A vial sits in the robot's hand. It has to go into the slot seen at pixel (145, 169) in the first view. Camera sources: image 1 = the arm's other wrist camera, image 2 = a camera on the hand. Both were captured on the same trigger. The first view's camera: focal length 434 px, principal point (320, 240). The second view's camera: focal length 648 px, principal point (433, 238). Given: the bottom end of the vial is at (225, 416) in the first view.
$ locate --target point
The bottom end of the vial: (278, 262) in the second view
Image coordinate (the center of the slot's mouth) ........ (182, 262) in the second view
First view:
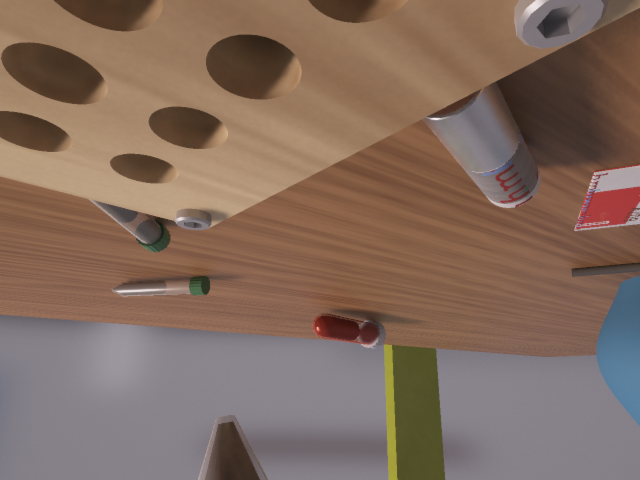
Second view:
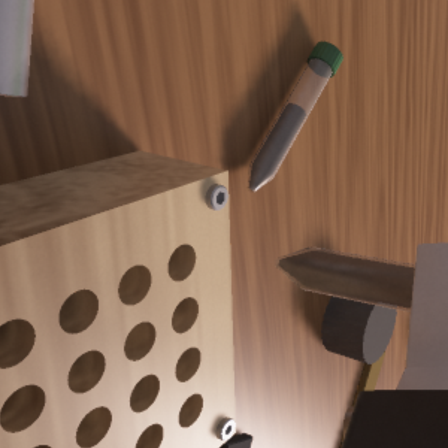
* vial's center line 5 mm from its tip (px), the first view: (229, 459)
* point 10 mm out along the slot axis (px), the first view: (135, 233)
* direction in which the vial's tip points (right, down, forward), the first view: [-0.16, -0.94, 0.30]
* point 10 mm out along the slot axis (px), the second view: (215, 272)
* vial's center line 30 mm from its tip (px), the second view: (401, 286)
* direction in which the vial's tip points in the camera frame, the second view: [-0.87, -0.13, 0.47]
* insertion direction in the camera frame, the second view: [-0.92, -0.22, 0.33]
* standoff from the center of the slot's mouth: 33.8 mm
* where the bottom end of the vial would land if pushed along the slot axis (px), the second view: (153, 227)
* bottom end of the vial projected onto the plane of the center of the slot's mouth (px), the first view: (243, 176)
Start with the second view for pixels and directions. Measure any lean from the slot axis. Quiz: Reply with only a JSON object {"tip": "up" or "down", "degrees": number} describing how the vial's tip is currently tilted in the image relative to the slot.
{"tip": "down", "degrees": 3}
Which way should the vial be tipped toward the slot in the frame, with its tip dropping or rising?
rising
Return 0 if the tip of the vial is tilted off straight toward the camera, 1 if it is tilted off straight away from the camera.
1
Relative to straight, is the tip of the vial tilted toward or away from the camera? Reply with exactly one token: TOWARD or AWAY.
AWAY
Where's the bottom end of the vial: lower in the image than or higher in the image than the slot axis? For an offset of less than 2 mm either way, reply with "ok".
higher
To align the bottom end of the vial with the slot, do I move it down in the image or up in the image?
down
